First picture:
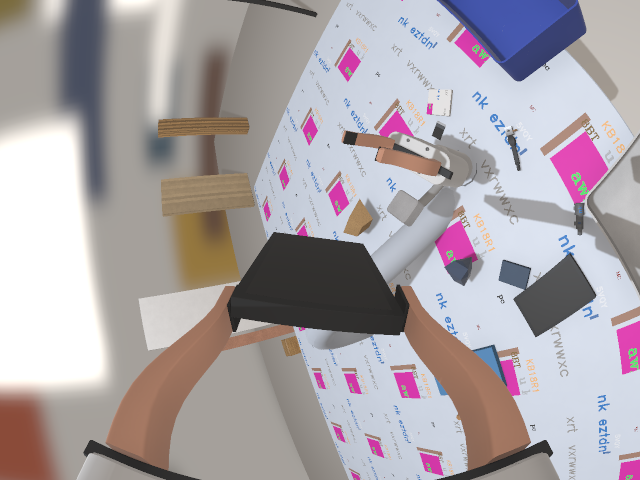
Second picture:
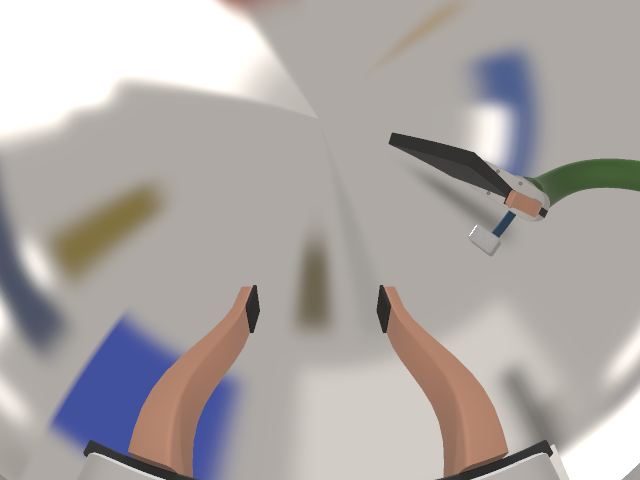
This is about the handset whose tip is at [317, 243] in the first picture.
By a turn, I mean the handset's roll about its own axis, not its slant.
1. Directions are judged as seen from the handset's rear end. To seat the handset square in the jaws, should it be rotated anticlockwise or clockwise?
anticlockwise
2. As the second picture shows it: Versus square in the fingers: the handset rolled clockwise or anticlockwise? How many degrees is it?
anticlockwise, 8°
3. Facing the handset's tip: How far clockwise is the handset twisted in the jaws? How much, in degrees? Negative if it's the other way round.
-8
